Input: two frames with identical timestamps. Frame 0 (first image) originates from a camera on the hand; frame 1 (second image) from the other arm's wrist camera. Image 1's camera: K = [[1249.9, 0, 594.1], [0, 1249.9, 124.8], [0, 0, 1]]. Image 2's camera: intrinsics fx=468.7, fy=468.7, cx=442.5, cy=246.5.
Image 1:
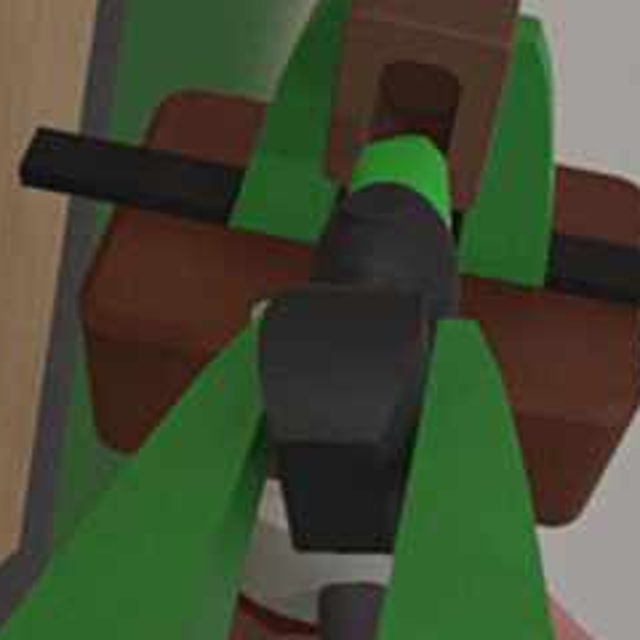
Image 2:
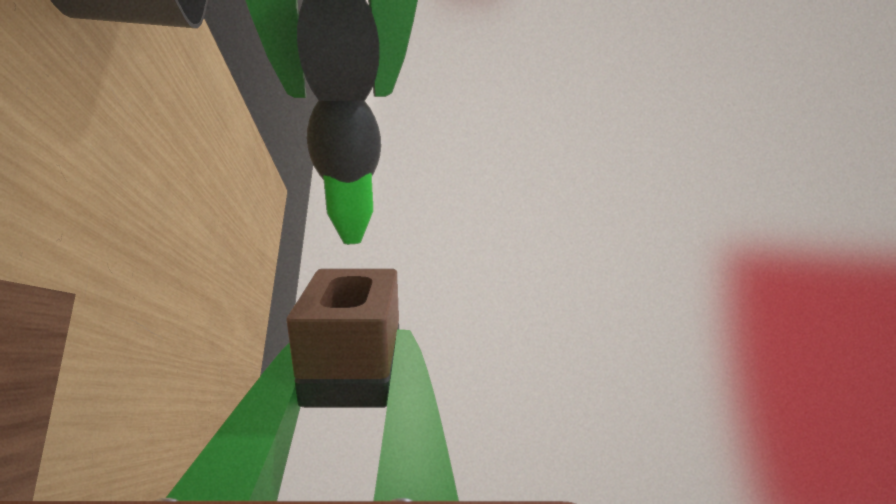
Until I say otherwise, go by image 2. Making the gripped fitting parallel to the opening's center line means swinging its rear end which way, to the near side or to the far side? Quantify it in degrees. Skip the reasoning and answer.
Far side, 0.1 degrees
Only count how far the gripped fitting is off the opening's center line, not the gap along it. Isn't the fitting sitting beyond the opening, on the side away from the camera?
Yes
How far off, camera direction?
2.3 mm too far from the camera.
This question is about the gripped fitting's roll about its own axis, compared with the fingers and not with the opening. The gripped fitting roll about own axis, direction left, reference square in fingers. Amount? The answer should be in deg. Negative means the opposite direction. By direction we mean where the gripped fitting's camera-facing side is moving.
0.0
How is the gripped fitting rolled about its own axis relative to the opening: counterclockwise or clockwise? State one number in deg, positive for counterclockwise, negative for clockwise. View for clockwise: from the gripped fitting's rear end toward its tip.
+13.2
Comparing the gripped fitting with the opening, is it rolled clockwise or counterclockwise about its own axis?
Counterclockwise
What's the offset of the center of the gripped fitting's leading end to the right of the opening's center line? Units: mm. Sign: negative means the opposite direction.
+1.9
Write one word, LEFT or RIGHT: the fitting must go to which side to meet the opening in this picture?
LEFT
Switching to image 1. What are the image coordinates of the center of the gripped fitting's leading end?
[415, 158]
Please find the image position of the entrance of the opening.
[414, 116]
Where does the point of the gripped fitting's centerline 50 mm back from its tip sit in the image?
[339, 488]
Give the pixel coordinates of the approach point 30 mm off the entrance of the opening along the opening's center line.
[377, 268]
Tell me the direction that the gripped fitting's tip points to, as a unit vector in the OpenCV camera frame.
[0.02, -0.57, 0.82]
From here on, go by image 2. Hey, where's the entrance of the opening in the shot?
[347, 290]
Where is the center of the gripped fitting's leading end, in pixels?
[351, 239]
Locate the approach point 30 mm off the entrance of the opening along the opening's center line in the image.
[337, 166]
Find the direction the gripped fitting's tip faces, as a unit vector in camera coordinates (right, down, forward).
[0.00, 0.94, 0.35]
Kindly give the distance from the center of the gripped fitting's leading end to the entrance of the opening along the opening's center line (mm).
12.2 mm
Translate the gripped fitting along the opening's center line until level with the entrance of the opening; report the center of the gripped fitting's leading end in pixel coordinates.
[355, 286]
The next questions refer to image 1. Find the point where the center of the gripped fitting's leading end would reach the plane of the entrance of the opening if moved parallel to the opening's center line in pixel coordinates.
[427, 103]
